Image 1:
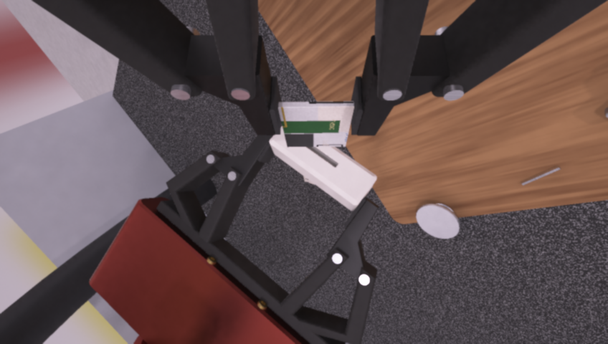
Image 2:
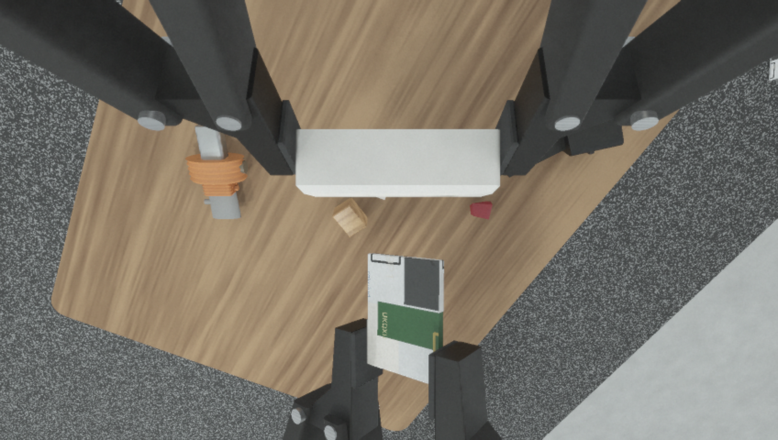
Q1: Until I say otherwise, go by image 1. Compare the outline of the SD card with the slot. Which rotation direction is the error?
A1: Counterclockwise

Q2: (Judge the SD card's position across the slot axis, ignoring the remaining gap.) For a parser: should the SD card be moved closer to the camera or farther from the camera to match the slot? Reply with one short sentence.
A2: It should be moved farther from the camera.

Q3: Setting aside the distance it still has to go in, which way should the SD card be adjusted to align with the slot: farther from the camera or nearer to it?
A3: Farther

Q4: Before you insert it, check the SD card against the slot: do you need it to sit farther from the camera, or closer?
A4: Farther
